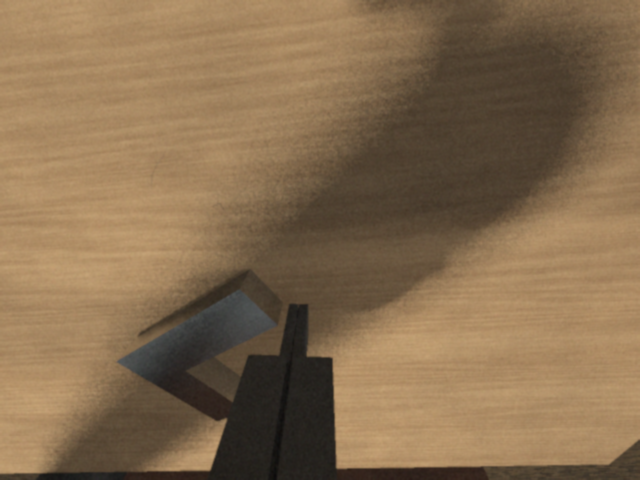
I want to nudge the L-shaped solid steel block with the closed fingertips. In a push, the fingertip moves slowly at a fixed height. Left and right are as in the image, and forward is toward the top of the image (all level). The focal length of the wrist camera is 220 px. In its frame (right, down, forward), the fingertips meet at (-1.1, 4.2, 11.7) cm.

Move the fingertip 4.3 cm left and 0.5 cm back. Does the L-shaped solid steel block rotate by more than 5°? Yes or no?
Yes

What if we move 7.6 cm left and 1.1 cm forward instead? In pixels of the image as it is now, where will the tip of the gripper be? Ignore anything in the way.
(150, 302)
